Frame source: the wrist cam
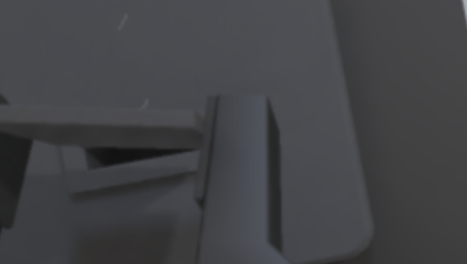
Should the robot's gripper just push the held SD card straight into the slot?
Not yet. Tilt the held SD card's tail end 5° further from the camera, pivoting on its leading end. Twist it 12° anticlockwise, as seen from its tail end. Then guide it straight in.

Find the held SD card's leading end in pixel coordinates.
x=143, y=141

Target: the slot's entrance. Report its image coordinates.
x=164, y=145

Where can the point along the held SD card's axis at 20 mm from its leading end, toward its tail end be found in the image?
x=109, y=127

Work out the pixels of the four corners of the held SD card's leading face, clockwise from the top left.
x=57, y=132, x=225, y=136, x=225, y=149, x=57, y=146

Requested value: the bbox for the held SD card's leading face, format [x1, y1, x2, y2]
[57, 132, 225, 149]

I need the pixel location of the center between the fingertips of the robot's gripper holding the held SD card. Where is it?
x=118, y=113

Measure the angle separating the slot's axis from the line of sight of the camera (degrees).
16

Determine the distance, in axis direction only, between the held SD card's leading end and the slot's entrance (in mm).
10

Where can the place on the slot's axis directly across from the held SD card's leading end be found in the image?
x=146, y=138

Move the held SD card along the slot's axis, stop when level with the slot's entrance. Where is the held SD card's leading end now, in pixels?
x=161, y=147
